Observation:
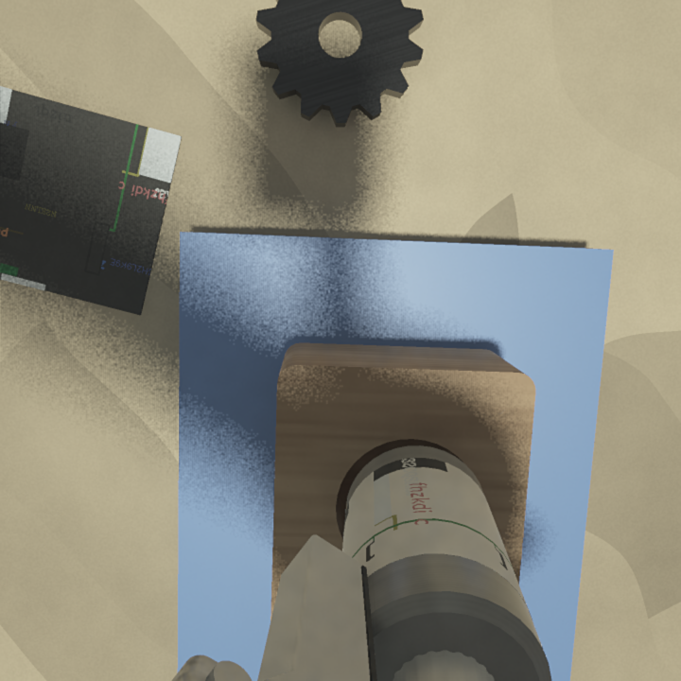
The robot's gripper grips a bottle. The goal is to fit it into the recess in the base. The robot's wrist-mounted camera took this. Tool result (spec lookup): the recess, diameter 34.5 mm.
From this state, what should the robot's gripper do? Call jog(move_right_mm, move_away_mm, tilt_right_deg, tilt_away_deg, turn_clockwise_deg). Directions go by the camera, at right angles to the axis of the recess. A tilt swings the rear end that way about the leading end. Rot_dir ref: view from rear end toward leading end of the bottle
jog(-1.6, 1.1, 5, -2, 0)
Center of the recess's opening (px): (408, 508)
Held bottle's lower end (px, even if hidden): (415, 507)
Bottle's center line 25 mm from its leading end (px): (423, 565)
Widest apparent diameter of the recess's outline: 145 px
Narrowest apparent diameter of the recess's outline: 136 px
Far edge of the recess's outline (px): (429, 572)
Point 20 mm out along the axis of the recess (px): (420, 547)
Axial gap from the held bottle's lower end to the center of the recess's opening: 3 mm
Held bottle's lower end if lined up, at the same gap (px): (409, 513)
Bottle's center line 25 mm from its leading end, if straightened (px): (433, 559)
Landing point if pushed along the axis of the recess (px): (413, 502)
